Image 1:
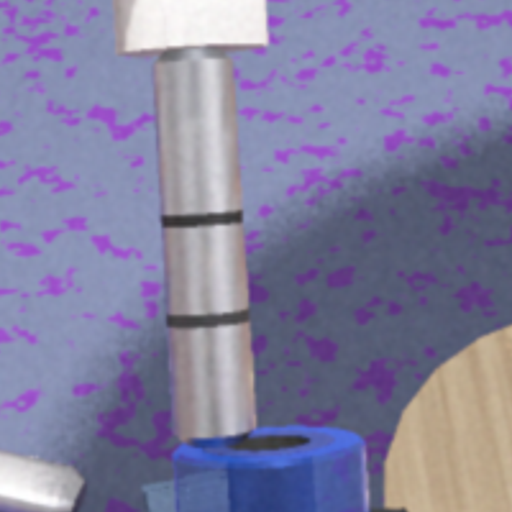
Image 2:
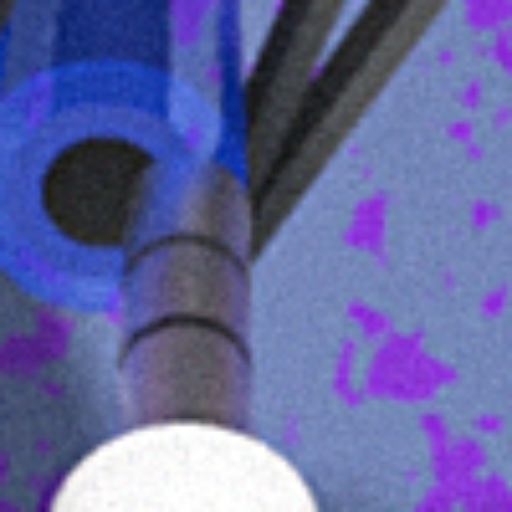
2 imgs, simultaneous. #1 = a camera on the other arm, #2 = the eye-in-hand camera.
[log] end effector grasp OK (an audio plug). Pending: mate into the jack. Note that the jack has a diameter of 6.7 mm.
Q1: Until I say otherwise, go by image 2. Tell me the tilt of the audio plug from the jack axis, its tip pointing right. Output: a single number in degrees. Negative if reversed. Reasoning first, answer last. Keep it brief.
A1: Tip at (186, 201)
20 mm back along its center line: (184, 415)
If it were straight, that would be at (184, 415)
The difference has a component of 0.0 px right
At about 21.84 px/mm, that's 0.0 / 21.84 = 0.0 mm
Its back end leans asin(0.0 / 20) = 0° that way
Answer: 0
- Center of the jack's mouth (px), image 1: (268, 443)
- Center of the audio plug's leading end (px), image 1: (215, 442)
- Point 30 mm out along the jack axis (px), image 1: (244, 55)
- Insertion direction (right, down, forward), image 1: [0.06, 1.00, -0.07]
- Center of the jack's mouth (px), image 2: (104, 192)
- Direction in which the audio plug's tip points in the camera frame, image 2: [0.01, -0.32, 0.95]
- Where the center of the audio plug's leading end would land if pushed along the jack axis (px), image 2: (186, 195)
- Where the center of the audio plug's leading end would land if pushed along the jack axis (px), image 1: (215, 450)
